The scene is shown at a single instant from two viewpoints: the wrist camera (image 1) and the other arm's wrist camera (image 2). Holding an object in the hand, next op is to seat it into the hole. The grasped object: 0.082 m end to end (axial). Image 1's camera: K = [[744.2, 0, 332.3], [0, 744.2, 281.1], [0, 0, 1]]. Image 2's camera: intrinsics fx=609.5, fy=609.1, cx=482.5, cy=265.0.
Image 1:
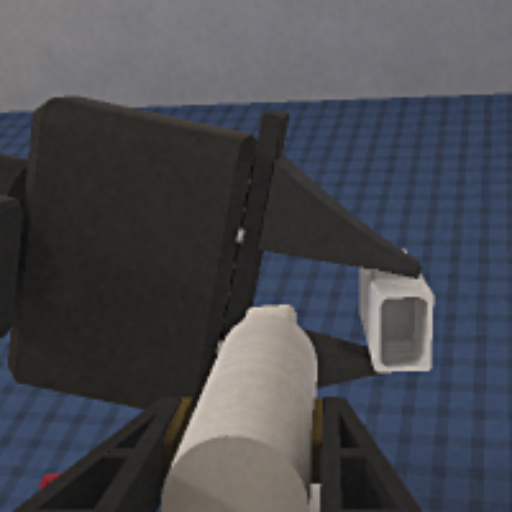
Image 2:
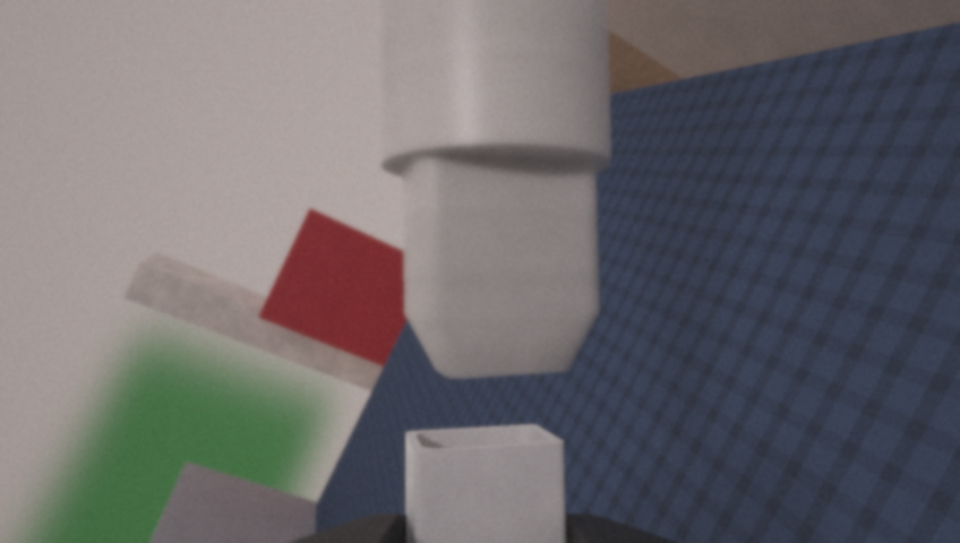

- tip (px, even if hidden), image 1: (275, 335)
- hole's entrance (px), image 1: (403, 332)
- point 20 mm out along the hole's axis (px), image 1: (414, 358)
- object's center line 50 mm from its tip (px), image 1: (256, 418)
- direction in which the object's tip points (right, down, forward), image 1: [0.00, -0.26, 0.97]
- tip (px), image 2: (501, 369)
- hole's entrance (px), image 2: (480, 436)
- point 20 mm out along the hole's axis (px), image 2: (479, 315)
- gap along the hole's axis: 14.4 mm
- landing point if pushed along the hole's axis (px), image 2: (503, 505)
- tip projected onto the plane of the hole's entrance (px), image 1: (277, 317)

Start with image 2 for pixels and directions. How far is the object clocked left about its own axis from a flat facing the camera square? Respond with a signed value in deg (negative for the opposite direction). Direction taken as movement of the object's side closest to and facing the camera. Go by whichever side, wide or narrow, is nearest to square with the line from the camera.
-18

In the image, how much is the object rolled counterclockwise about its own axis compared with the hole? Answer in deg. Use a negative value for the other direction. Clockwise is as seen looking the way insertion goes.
+4

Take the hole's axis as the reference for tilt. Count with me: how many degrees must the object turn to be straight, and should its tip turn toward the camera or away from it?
3 degrees, toward the camera.

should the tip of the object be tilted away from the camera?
no

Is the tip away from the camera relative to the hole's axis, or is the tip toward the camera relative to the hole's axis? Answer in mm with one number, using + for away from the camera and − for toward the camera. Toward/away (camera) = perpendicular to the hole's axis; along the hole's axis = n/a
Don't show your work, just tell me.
-35.7

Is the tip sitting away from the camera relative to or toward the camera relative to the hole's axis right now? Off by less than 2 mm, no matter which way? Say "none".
toward

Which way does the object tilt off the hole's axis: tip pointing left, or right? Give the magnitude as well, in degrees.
0°

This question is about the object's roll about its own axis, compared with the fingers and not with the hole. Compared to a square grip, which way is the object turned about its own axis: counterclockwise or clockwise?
counterclockwise

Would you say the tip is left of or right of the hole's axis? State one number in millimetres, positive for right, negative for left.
+2.8

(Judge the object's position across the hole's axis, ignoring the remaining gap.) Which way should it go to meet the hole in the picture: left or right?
Left
